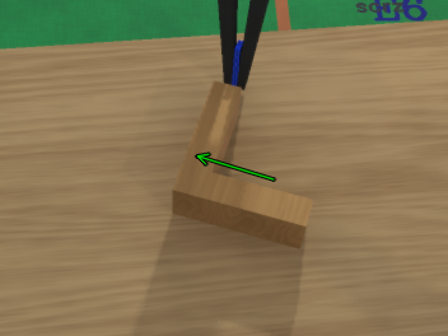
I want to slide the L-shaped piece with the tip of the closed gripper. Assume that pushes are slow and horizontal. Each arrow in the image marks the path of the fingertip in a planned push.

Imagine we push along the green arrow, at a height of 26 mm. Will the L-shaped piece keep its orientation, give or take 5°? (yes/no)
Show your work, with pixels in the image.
The push goes from [273, 179] to [197, 156].
In the image, it goes mostly left.
The center of mass is at [227, 174]. Projected to the push's height, it's at [228, 165].
The push's line passes through the center of mass.
Pushing left, through the center of mass, slides it with almost no turn.
Answer: yes
